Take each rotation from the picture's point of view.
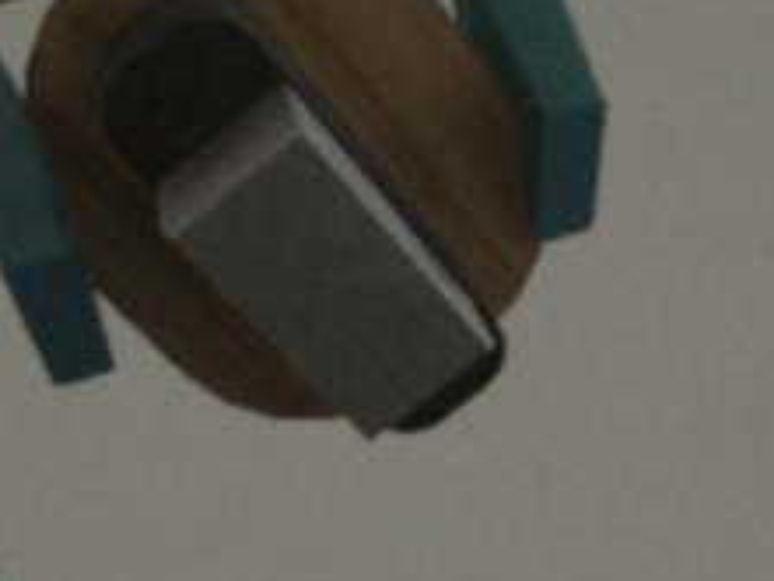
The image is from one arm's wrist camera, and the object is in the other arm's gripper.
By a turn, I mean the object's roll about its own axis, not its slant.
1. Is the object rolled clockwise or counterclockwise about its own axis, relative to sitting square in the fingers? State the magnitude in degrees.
Counterclockwise, 26.2°
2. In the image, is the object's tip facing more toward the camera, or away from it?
Toward
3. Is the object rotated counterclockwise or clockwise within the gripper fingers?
Counterclockwise
